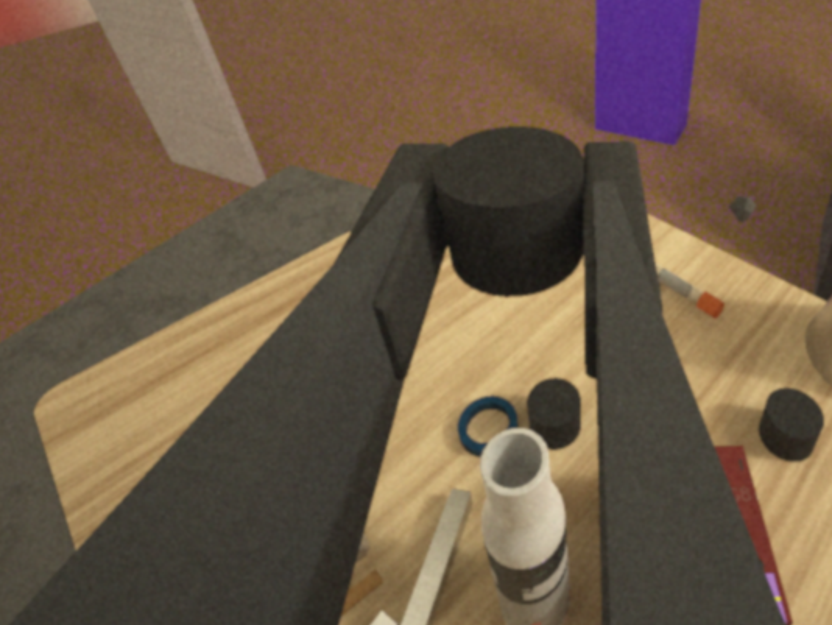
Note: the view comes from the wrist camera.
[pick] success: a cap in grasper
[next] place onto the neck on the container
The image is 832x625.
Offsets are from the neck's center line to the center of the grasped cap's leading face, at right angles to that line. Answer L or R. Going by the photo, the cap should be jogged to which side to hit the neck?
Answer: L
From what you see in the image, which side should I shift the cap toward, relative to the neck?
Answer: The left
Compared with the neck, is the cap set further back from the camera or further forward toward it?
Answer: Further forward
